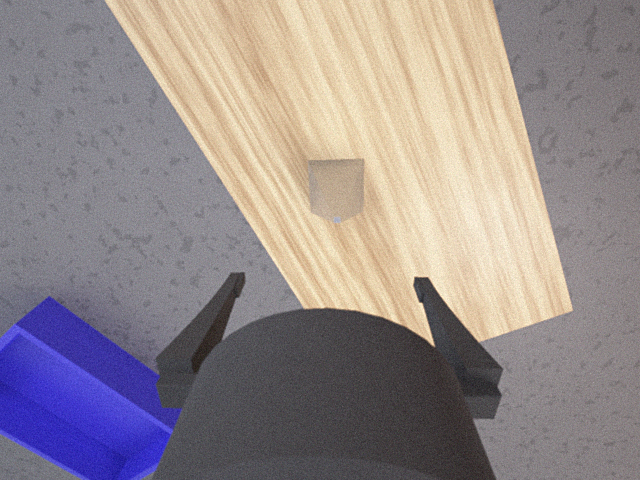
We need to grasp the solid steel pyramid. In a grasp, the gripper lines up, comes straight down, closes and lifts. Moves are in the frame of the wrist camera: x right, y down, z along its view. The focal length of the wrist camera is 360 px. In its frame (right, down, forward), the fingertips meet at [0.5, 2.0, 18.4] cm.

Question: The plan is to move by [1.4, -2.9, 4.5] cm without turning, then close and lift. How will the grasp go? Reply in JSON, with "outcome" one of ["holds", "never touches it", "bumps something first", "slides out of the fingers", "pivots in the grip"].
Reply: {"outcome": "never touches it"}

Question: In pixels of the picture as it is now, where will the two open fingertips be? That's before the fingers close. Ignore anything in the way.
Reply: [282, 224] and [417, 227]

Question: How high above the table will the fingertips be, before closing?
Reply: 7.1 cm

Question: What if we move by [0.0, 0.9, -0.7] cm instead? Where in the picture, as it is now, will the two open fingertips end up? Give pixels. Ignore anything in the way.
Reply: [242, 296] and [416, 301]

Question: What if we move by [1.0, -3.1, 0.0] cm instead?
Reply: [265, 216] and [433, 219]

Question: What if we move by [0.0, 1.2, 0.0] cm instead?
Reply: [245, 300] and [413, 305]

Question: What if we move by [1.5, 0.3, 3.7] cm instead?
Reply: [281, 275] and [422, 278]
